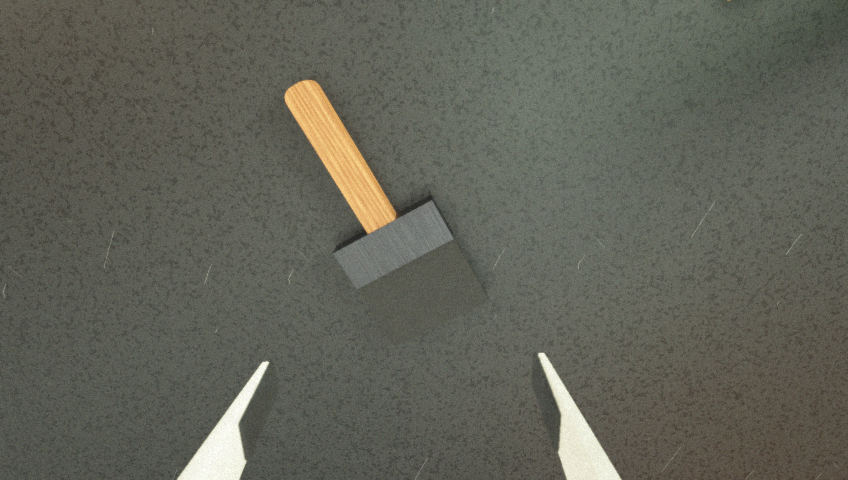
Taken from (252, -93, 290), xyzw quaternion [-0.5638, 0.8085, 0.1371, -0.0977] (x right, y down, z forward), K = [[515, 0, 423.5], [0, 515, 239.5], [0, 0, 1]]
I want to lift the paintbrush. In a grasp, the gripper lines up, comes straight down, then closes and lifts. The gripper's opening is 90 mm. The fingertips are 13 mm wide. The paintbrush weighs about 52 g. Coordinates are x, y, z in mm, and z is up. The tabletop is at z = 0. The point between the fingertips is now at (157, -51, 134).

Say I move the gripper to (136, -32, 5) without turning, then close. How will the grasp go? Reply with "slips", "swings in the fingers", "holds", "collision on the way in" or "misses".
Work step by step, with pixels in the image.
Open fingertips: (319, 289) and (468, 284)
Their height above the table: 5 mm
Way in: a finger hits the paintbrush at (471, 298).
Answer: collision on the way in

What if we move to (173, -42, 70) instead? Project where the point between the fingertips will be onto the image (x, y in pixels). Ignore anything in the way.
(378, 270)

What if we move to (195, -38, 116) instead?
(335, 269)

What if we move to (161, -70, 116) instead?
(449, 321)
